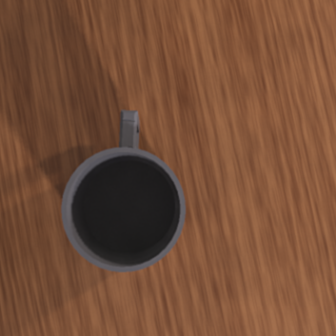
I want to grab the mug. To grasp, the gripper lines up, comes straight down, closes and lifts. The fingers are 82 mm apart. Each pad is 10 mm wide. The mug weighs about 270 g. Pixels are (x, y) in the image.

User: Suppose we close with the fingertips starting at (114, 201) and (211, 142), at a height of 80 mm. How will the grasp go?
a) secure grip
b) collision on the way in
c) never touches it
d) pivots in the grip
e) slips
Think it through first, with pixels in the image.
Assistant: Way in: clear.
The fingers overlap it by 24 mm from their tips.
Width at the pads: 4 mm
Once gripped, the pads press on it head-on.
Weight: about 270 g
Center of mass: (127, 199), 37 mm horizontally from the middle of where it's gripped
The pads can hold that.
Answer: a
